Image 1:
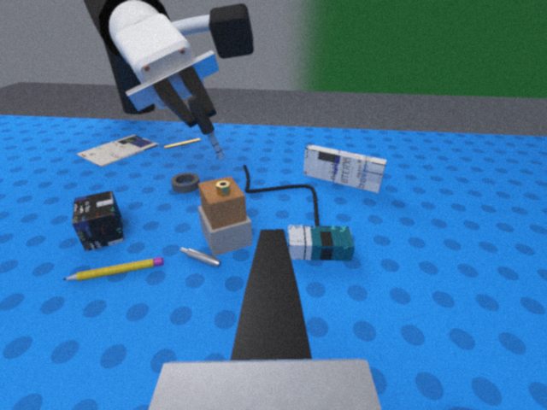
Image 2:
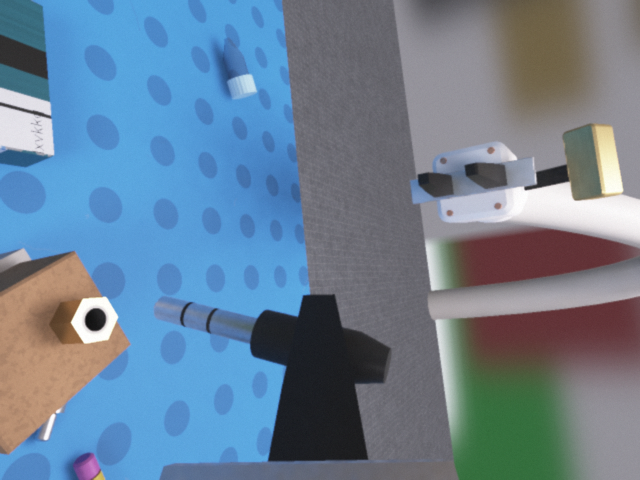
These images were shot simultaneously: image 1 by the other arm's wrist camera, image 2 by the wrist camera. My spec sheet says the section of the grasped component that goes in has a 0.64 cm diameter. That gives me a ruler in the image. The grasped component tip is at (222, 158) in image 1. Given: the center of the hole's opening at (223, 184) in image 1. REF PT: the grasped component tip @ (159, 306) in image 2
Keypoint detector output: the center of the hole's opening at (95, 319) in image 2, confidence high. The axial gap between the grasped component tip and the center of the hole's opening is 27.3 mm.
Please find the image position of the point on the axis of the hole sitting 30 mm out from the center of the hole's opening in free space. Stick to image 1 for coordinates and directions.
(220, 156)
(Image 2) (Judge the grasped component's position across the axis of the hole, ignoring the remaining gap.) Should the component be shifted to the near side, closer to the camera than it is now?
No
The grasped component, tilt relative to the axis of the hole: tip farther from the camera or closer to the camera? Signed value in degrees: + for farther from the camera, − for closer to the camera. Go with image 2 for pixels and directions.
-10
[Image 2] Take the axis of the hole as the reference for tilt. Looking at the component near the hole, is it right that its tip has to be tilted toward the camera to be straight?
No
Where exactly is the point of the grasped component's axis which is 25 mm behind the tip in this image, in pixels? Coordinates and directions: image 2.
(243, 328)
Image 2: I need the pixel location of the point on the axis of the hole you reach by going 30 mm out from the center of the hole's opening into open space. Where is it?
(169, 312)
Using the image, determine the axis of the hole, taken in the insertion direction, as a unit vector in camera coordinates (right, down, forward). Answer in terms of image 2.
[-0.88, 0.15, 0.46]
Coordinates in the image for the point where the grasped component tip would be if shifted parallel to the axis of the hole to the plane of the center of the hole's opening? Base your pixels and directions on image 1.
(225, 183)
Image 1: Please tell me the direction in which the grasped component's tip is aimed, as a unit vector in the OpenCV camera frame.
[0.29, 0.70, 0.66]
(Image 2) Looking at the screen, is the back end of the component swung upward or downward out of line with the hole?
downward
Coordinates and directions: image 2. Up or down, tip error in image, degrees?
Up 17°
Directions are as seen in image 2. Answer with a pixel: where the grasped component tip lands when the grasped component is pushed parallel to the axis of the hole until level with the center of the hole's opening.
(93, 313)
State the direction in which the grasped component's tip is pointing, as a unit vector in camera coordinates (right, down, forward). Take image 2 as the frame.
[-0.94, -0.16, 0.32]
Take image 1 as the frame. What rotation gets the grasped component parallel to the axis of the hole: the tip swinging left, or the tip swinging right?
left
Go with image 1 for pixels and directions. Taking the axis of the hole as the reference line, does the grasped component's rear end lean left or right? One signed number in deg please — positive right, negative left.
-19
